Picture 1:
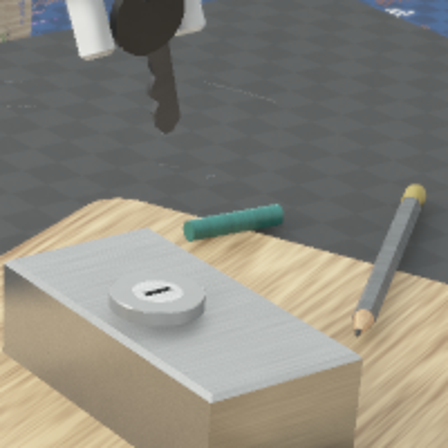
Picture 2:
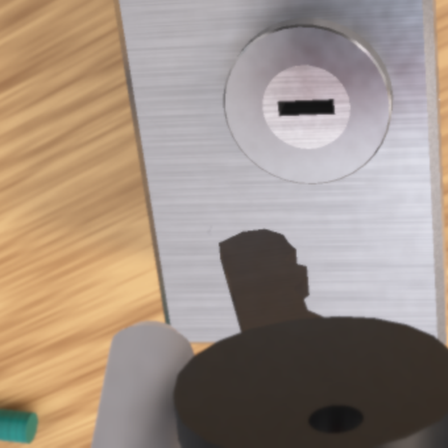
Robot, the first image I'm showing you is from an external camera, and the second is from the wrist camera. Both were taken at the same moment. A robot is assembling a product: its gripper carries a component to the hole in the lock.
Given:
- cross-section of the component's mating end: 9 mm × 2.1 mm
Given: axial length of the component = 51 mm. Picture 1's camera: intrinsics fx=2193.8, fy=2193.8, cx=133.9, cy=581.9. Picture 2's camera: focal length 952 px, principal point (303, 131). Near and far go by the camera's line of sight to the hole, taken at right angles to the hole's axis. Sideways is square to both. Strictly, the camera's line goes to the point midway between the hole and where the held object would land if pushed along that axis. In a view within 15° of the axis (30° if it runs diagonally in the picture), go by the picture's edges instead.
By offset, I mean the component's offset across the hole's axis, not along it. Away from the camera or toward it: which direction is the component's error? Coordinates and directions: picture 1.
Toward the camera.
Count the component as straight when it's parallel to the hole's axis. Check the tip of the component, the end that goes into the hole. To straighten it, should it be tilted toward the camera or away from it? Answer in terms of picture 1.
Toward the camera
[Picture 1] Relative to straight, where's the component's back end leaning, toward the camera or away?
It's leaning toward the camera.
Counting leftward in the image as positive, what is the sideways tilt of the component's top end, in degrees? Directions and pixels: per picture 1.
10°
